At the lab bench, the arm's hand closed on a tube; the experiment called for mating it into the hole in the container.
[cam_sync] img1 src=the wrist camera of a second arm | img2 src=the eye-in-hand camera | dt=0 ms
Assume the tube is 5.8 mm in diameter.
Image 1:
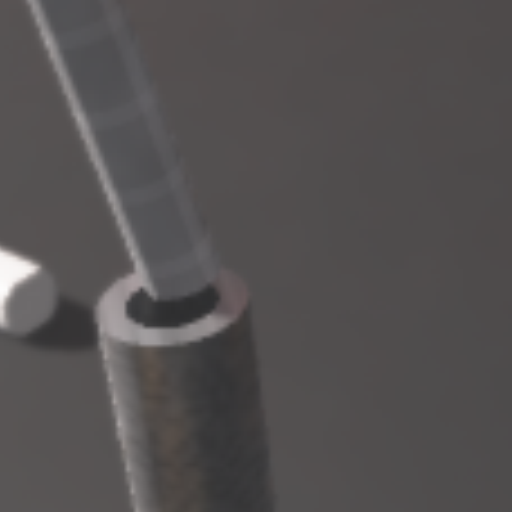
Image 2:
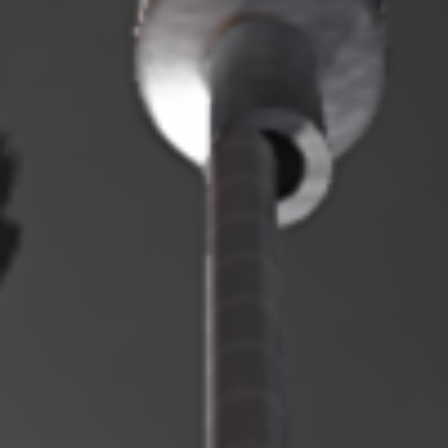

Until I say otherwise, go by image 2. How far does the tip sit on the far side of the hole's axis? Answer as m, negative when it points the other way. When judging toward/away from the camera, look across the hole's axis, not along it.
-0.001
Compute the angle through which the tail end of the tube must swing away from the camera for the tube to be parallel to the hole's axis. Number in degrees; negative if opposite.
-10.3
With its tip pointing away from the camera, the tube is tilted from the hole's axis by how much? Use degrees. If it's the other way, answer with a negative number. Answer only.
-10.3
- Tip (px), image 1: (182,275)
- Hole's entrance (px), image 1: (172,302)
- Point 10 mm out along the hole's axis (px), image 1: (152,180)
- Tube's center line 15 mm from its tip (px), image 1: (114,99)
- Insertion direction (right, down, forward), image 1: [0.11, 0.75, 0.65]
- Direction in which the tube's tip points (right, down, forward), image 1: [0.29, 0.70, 0.65]
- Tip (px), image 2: (240,158)
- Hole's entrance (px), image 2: (267,167)
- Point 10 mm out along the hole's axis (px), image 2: (269,205)
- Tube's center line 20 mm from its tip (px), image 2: (243,278)
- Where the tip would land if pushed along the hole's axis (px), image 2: (240,155)
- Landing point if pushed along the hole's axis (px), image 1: (184,283)
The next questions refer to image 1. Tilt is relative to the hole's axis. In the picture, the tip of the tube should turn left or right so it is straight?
left
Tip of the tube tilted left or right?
Right
